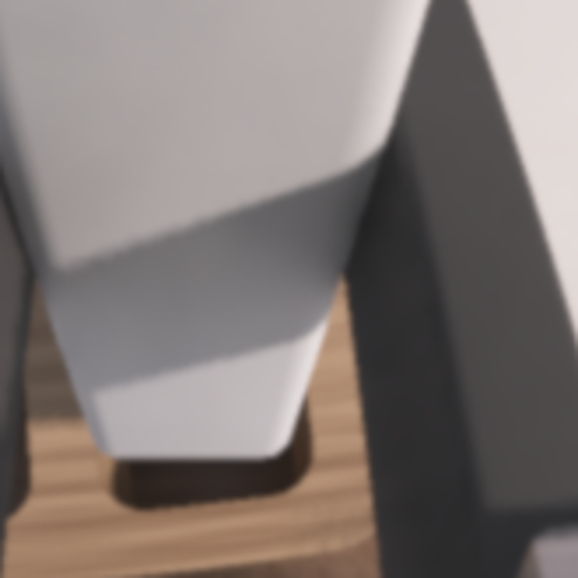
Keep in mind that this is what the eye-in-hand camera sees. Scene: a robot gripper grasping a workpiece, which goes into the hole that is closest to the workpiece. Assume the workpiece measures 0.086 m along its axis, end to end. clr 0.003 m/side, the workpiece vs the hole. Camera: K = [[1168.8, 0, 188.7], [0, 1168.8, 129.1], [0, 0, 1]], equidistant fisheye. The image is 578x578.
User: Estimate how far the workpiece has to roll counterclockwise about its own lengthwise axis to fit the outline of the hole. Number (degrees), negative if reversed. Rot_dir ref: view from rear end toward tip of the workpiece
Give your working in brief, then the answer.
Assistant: Across its tip, its midline runs from (101, 364) to (277, 364)
Matched to the hole, that would run from (102, 373) to (277, 355)
So it's rolled about 6° clockwise
Final answer: 6
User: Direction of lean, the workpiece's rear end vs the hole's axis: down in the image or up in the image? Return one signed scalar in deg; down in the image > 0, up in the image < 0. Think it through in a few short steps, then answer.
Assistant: Tip at (189, 364)
50 mm back along its center line: (188, 146)
If it were straight, that would be at (157, 230)
The difference has a component of 85.4 px up in the image
At about 14.37 px/mm, that's 85.4 / 14.37 = 5.9 mm
Its rear end leans asin(5.9 / 50) = 7° that way, so its tip points down in the image
Final answer: -7
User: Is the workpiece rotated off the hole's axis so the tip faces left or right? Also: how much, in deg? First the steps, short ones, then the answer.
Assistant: Tip at (189, 364)
50 mm back along its center line: (188, 146)
If it were straight, that would be at (157, 230)
The difference has a component of 31.1 px right
At about 15.16 px/mm, that's 31.1 / 15.16 = 2.1 mm
Its rear end leans asin(2.1 / 50) = 2° that way, so its tip points left
Final answer: left, 2 deg
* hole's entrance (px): (198, 397)
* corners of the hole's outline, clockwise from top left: (82, 305), (291, 281), (320, 491), (101, 515)
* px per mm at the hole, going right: 8.1
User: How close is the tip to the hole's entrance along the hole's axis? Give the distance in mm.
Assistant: Unclear from nearly end-on: about 13 to 28 mm. A look from the side would settle it.
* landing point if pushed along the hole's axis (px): (197, 393)
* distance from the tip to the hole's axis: 0.5 mm
